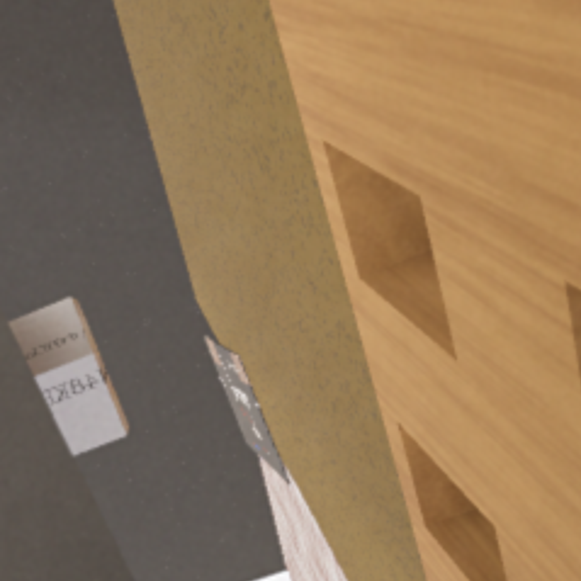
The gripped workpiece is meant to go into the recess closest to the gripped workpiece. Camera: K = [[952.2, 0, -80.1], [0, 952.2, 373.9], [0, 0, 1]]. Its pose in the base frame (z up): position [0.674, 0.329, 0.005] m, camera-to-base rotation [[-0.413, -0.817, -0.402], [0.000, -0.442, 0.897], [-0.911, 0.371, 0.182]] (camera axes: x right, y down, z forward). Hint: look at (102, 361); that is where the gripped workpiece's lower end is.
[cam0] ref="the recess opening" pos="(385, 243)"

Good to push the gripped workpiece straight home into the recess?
Yes. It's lined up and straight, so push it straight in.

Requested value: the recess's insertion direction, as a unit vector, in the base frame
[0.00, 0.00, -1.00]

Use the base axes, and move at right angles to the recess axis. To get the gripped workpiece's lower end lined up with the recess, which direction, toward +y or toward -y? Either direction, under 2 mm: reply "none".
none

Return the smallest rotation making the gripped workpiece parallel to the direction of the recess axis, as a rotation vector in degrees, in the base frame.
[0, 0, 0]

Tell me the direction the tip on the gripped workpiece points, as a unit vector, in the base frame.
[0.00, 0.00, -1.00]

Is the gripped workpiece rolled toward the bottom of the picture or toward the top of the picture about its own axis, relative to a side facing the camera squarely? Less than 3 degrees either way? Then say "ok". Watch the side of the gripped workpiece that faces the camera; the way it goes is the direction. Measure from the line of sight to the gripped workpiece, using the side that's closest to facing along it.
down
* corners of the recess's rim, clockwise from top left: (322, 139), (420, 196), (457, 361), (359, 278)
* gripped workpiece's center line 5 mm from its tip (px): (56, 379)
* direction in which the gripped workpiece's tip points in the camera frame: [0.91, -0.37, -0.18]
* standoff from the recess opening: 29.3 mm
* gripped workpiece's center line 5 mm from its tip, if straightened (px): (56, 379)
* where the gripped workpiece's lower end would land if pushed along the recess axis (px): (391, 247)
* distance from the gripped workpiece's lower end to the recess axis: 1.3 mm
